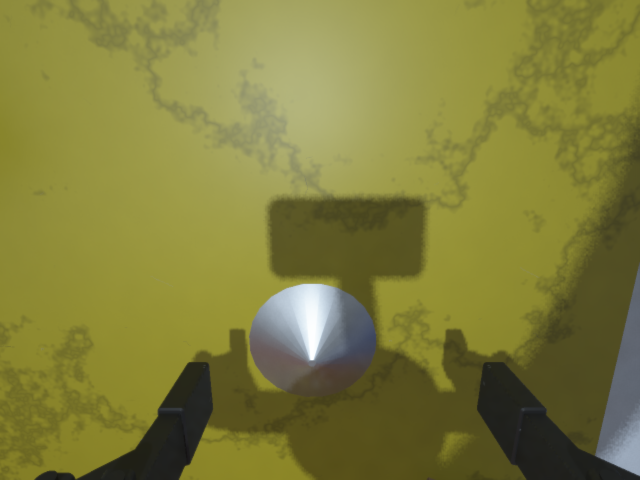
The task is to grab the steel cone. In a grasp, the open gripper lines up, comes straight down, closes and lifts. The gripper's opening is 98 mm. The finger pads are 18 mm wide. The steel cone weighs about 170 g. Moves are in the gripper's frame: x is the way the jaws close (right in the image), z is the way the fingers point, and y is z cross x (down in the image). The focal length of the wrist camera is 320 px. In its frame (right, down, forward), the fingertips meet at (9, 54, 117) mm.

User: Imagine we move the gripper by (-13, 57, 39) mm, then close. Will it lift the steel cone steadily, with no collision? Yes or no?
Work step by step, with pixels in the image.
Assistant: Open fingertips: (219, 428) and (405, 428)
Their height above the table: 11 mm
Way in: clear.
Between the pads: nothing. They close 22 mm to the side of it.
Answer: No
